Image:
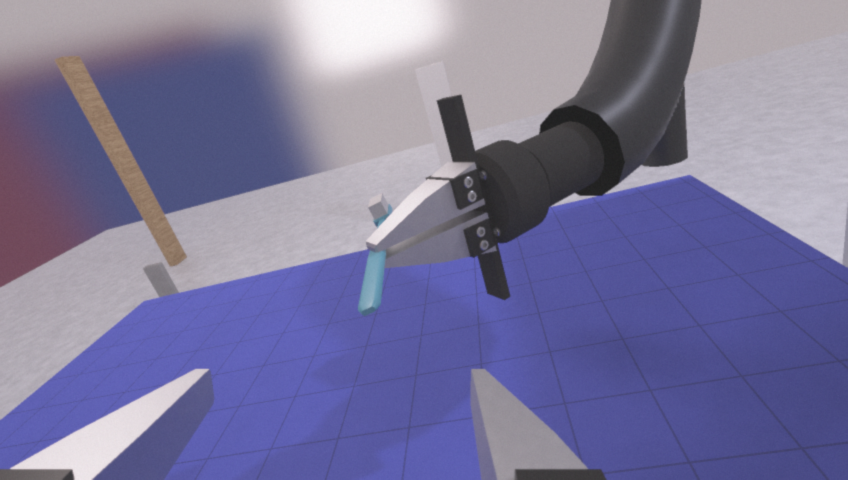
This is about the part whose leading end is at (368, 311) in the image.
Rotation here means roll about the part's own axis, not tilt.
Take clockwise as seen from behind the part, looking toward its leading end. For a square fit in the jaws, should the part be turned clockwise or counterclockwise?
counterclockwise
